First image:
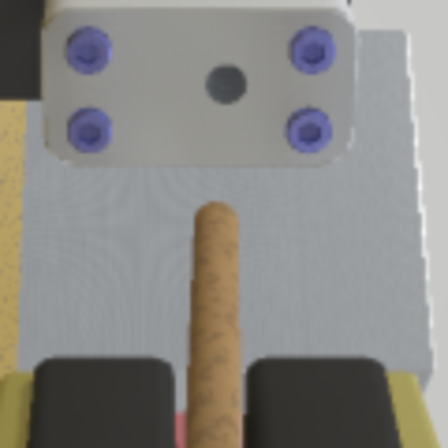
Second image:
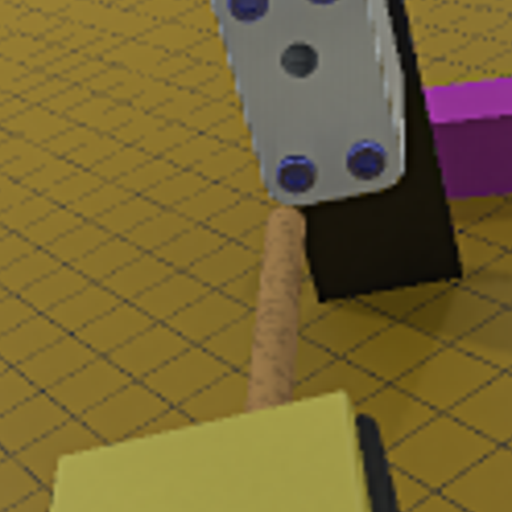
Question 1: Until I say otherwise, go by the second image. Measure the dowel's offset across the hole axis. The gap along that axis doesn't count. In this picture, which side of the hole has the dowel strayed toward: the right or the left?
It has strayed toward the right.
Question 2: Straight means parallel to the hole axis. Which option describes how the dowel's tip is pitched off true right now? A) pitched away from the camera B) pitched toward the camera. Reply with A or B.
B
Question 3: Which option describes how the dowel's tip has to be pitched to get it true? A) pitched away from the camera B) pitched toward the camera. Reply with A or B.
A
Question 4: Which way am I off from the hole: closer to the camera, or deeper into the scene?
Deeper into the scene.
